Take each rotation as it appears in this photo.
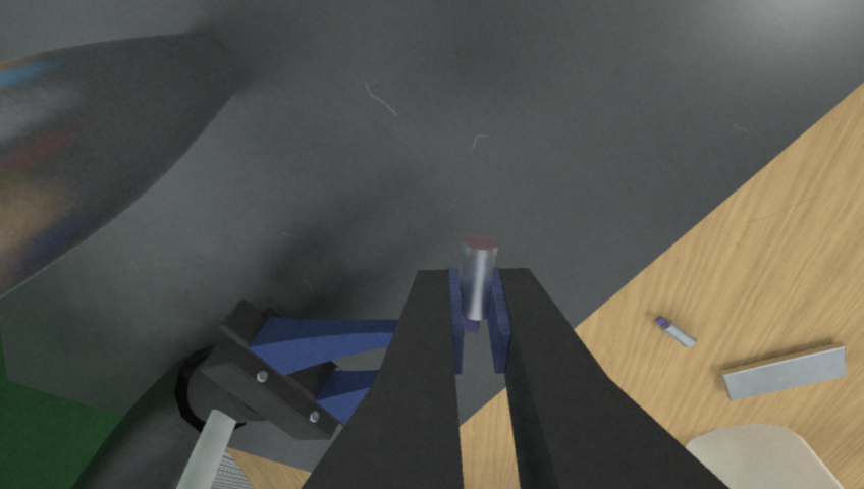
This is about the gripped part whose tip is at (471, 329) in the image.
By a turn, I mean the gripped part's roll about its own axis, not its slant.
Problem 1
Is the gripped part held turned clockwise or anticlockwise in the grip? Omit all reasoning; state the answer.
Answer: Clockwise
